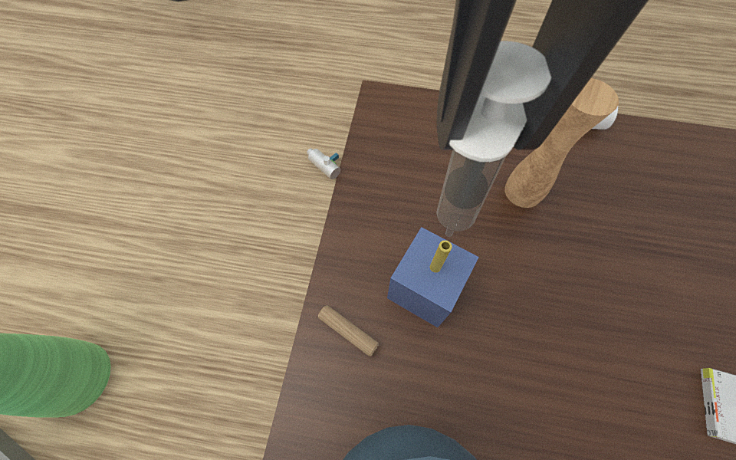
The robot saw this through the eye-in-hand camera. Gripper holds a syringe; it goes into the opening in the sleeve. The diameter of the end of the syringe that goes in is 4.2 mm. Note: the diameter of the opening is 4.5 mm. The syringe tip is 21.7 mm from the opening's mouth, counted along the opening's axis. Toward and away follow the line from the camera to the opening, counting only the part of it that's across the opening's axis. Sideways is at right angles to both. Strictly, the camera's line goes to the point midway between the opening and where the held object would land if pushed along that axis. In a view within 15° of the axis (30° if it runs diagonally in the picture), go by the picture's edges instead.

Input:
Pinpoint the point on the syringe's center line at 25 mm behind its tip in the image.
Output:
[458, 208]

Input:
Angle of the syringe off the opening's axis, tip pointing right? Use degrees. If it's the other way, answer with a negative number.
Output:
+2

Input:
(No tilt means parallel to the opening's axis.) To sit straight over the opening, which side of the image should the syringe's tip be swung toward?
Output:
Left

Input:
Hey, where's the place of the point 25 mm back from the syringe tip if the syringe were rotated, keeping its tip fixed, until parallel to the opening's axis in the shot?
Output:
[460, 208]

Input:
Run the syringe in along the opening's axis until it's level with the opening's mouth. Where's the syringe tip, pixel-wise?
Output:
[441, 251]

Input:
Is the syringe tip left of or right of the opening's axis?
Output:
Left

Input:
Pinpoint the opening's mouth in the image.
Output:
[445, 245]

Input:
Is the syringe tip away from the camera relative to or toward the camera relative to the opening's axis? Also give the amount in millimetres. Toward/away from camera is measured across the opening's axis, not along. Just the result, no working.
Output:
4.1 mm toward

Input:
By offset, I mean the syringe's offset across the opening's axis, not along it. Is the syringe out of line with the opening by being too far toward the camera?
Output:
Yes

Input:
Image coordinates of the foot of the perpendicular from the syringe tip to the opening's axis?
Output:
[454, 228]

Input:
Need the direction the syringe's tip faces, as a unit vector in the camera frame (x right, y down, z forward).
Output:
[0.04, 0.44, 0.90]

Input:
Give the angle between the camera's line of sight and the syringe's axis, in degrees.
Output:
27

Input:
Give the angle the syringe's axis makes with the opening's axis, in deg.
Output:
2
